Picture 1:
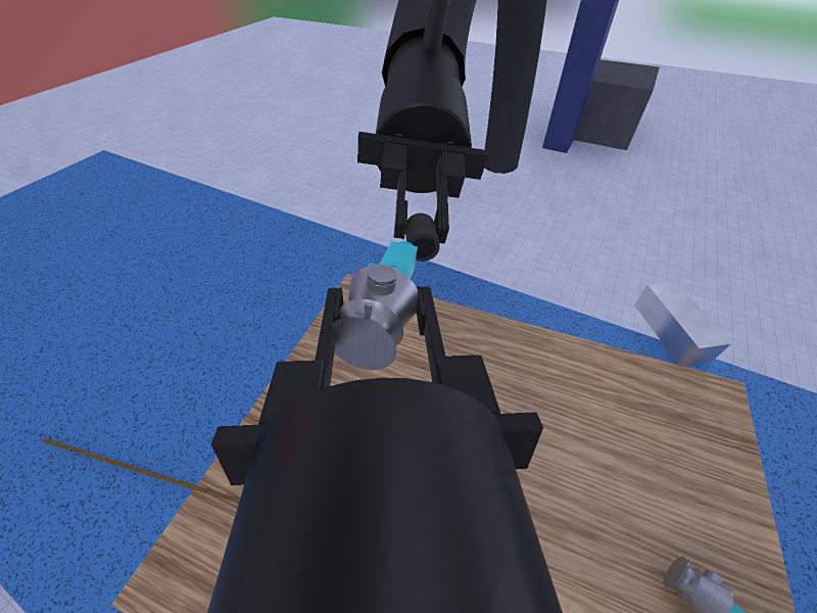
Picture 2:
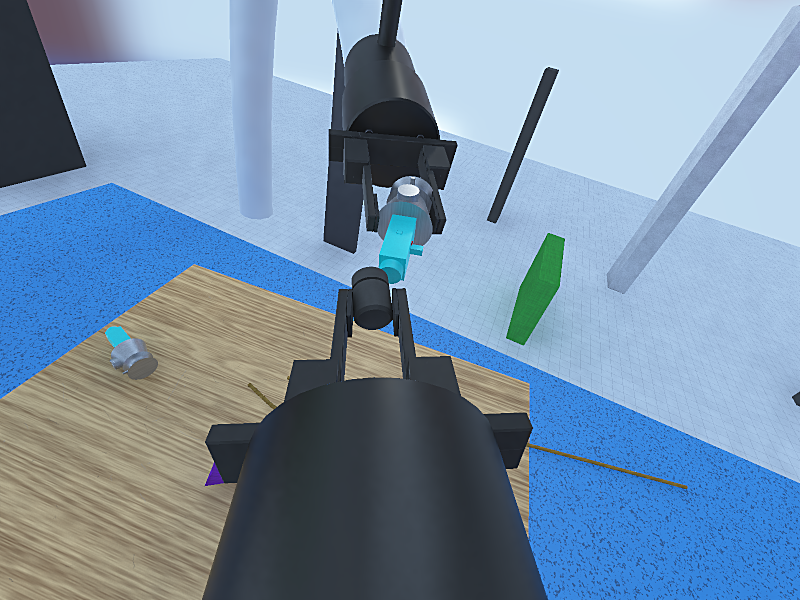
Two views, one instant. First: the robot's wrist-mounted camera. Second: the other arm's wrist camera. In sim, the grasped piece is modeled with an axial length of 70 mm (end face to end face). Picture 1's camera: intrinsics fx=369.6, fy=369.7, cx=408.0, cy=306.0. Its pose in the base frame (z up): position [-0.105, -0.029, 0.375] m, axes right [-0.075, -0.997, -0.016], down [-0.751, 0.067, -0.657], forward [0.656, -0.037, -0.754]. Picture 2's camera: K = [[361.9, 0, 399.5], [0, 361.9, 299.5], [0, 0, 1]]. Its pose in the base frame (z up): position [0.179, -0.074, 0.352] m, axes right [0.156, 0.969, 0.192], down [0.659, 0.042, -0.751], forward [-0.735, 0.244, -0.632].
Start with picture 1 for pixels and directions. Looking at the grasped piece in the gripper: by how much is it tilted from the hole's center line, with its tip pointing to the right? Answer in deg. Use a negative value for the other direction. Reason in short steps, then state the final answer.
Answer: Tip at (405, 250)
50 mm back along its center line: (377, 311)
If it were straight, that would be at (413, 315)
The difference has a component of 35.3 px to the left
At about 2.39 px/mm, that's 35.3 / 2.39 = 14.8 mm
Its rear end leans asin(14.8 / 50) = 17° that way, so its tip points to the right
Answer: 17
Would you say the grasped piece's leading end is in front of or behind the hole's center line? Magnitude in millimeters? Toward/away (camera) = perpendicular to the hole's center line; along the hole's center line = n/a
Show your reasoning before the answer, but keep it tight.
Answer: Picture 1: tip at (405, 250), hole at (423, 247)
Picture 2: tip at (389, 275), hole at (369, 279)
Let g be the gap along the axis, d the offset away from picture 1's camera, and s the offset to the right in picture 1
s ≈ -9.6 mm
In picture 1 it looks -0.4 mm out along the axis: 0.54 g + 0.84 d + 0.04 s = -0.4
In picture 2 it looks 1.0 mm out along the axis: 0.72 g - 0.65 d + 0.23 s = 1.0
Solving: g = 2.8 mm, d = -1.8 mm
Answer: in front, 1.8 mm
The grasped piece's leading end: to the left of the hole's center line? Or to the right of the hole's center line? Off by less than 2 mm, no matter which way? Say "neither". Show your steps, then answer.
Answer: Tip at (405, 250), hole at (423, 247)
Gap along the axis ≈ 2.8 mm
Pushed straight in, it lands at (405, 247)
Its miss has a component of 18.3 px to the left
Scale that way ≈ 1.9 px/mm
Offset = 18.3 / 1.9 = 9.6 mm
Answer: left
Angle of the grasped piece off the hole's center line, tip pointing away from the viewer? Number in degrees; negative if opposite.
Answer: 4
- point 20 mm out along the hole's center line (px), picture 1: (427, 269)
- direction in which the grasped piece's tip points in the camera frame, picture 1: [0.23, -0.62, 0.75]
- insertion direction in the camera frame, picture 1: [-0.07, -0.66, 0.75]
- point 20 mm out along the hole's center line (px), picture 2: (366, 251)
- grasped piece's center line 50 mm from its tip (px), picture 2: (406, 216)
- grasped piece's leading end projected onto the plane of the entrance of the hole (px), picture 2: (390, 279)
